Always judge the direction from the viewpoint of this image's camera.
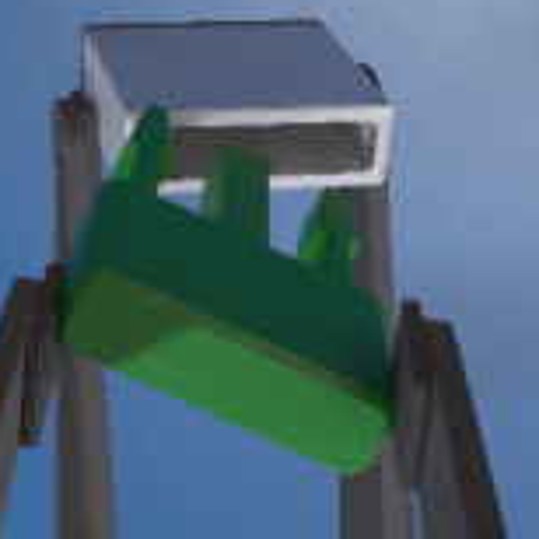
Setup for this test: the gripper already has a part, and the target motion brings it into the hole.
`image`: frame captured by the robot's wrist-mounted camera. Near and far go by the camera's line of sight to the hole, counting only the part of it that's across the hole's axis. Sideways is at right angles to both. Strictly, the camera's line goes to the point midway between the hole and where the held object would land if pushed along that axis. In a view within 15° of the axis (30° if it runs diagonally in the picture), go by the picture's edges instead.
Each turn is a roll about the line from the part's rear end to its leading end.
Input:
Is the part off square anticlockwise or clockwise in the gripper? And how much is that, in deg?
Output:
Clockwise, 20.8°
